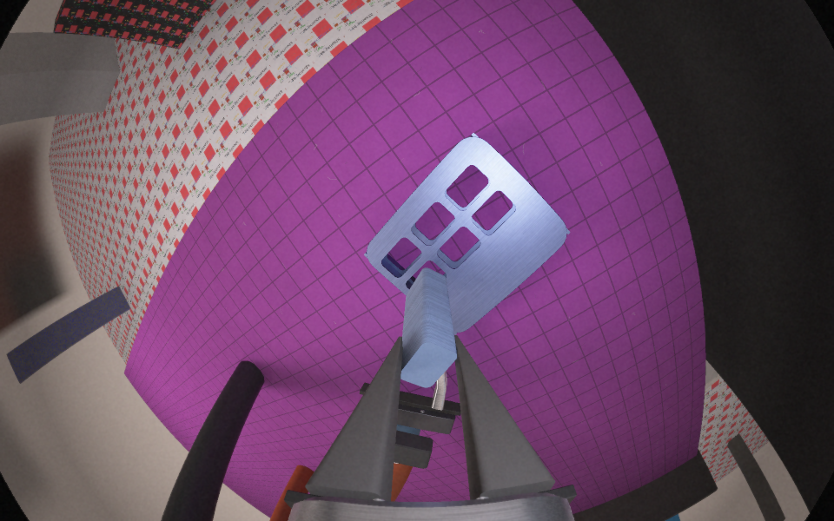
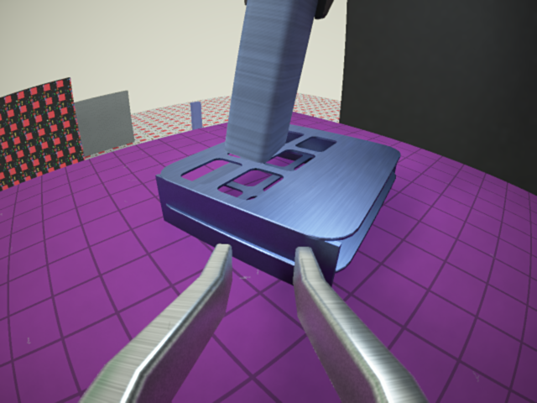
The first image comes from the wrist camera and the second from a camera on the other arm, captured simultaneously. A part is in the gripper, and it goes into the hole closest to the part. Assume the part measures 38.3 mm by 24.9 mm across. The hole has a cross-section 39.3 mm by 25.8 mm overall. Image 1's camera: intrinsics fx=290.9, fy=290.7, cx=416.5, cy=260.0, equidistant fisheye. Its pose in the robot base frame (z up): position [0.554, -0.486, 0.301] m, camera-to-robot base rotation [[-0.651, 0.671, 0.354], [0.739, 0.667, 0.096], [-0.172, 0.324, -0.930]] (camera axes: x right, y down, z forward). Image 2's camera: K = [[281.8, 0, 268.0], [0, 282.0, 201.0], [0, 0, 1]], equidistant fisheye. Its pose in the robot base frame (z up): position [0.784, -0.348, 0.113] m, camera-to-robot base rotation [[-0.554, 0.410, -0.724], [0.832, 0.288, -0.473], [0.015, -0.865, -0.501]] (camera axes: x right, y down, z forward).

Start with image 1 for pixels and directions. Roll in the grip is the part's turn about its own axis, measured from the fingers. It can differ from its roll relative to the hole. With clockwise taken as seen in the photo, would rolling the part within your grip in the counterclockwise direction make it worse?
No
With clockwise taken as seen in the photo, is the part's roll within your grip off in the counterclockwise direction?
No
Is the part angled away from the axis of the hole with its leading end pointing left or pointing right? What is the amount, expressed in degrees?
10° left
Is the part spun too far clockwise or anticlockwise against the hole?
anticlockwise
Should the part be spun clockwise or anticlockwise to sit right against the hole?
clockwise
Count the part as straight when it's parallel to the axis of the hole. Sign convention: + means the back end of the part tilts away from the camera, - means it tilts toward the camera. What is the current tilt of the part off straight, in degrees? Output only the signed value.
+3
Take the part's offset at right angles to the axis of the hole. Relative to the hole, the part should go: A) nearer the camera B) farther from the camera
B
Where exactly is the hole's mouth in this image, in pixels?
[425, 280]
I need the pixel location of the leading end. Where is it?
[425, 288]
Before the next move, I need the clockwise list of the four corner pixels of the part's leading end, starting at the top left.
[424, 265], [448, 277], [427, 308], [404, 297]
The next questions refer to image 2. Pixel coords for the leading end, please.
[256, 145]
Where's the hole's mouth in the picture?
[251, 182]
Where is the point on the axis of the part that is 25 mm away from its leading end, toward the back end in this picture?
[264, 104]
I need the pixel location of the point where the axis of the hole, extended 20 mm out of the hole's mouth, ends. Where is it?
[251, 150]
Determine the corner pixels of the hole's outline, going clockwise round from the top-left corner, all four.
[213, 189], [253, 166], [287, 176], [249, 202]
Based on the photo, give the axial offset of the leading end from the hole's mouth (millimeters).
22.2
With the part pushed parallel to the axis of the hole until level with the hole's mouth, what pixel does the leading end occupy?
[256, 180]
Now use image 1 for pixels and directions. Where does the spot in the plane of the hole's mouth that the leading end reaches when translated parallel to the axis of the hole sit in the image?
[429, 278]
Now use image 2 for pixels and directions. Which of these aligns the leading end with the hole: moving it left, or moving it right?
left
